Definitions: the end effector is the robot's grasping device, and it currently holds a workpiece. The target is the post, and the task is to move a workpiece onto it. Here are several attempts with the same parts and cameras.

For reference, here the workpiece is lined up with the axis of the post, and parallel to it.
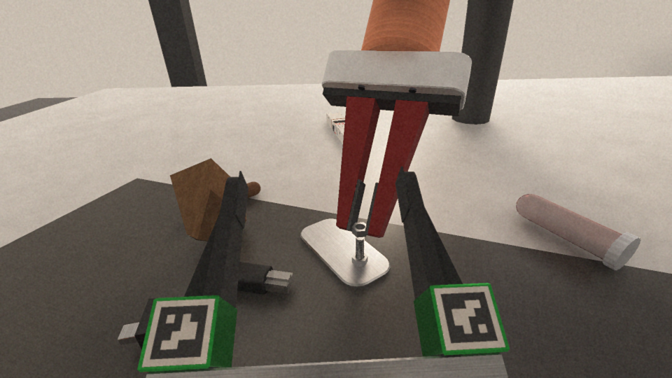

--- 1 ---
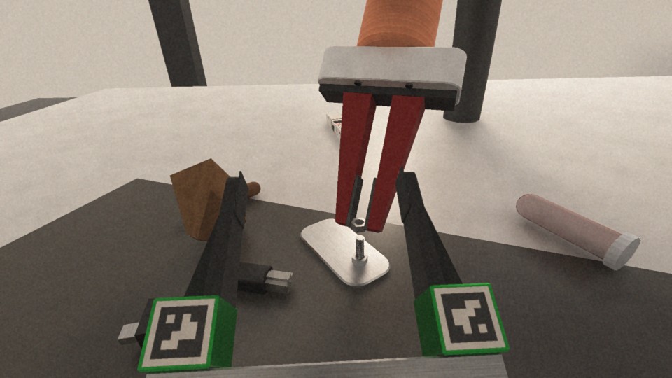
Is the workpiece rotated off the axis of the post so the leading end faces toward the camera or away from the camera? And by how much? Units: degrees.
0°
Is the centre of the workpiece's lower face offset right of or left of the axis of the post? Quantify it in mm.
left, 1 mm
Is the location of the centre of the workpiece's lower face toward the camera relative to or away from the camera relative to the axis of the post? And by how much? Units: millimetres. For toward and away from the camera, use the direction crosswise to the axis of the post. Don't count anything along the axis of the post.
away, 2 mm
